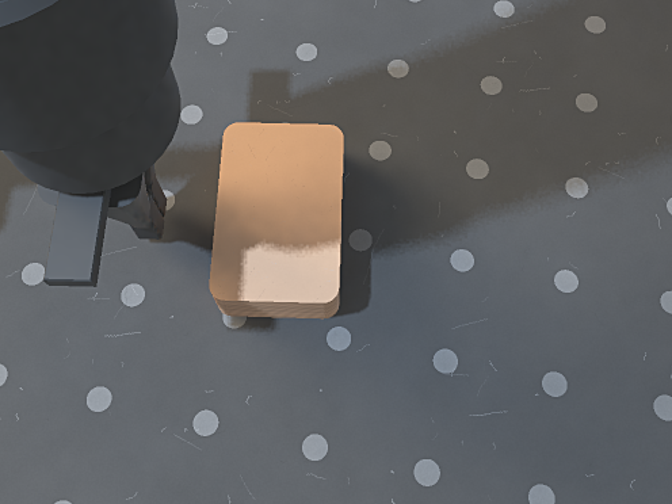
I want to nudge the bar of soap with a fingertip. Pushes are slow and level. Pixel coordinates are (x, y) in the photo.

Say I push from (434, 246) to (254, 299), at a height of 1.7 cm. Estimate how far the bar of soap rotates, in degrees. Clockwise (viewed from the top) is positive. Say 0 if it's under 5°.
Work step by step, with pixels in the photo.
In the photo, it goes mostly left.
The center of mass is at (280, 219). Projected to the push's height, it's at (279, 214).
The push's line passes below the center of mass.
Pushing left, below the center of mass, turns it clockwise.
Answer: 40
